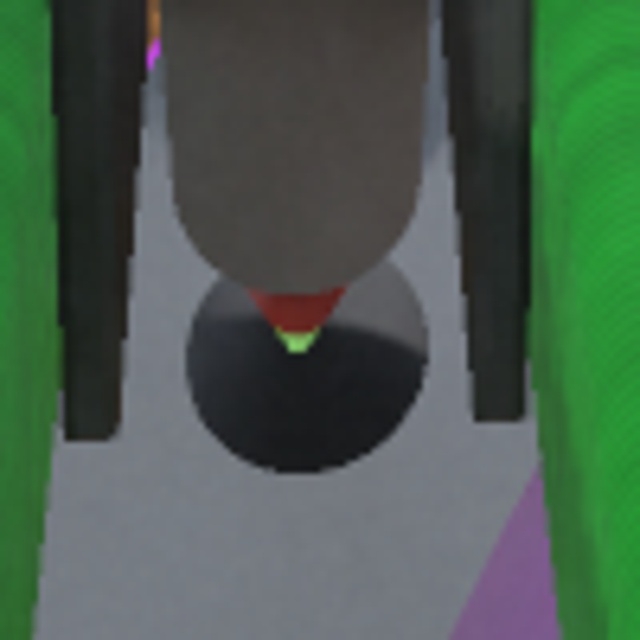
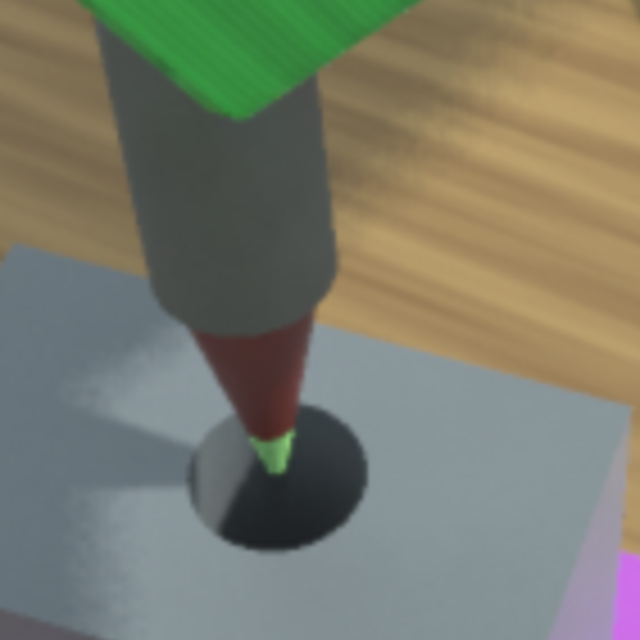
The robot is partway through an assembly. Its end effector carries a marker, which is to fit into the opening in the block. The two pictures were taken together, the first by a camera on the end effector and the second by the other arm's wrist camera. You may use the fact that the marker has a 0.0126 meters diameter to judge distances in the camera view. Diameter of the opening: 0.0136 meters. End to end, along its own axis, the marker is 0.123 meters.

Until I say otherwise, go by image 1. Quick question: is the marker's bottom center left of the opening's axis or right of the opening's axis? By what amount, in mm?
left, 0.4 mm
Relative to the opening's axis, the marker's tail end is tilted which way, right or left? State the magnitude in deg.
right, 4°
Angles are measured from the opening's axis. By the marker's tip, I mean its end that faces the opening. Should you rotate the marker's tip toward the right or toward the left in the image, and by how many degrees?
Toward the right, 4°
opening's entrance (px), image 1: (307, 351)
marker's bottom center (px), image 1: (298, 340)
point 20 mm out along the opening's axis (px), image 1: (275, 204)
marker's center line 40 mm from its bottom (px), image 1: (295, 11)
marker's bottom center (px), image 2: (276, 467)
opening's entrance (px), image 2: (277, 475)
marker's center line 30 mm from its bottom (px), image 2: (230, 182)
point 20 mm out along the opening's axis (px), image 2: (251, 315)
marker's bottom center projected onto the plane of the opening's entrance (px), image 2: (278, 479)
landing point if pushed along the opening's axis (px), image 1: (300, 351)
